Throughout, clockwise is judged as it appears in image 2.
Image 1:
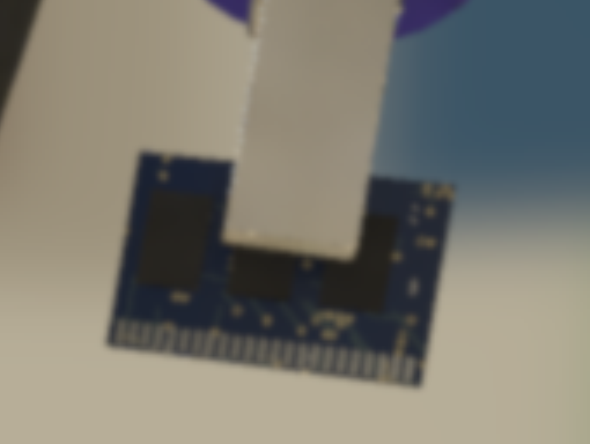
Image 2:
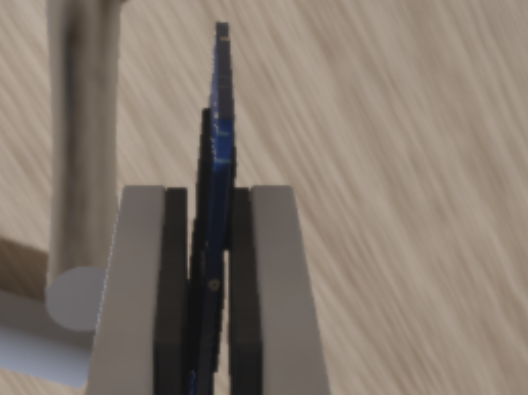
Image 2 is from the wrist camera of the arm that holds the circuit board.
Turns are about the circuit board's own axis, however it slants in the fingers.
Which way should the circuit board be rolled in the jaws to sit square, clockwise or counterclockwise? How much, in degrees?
5° counterclockwise
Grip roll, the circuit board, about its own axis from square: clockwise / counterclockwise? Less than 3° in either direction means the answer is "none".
clockwise
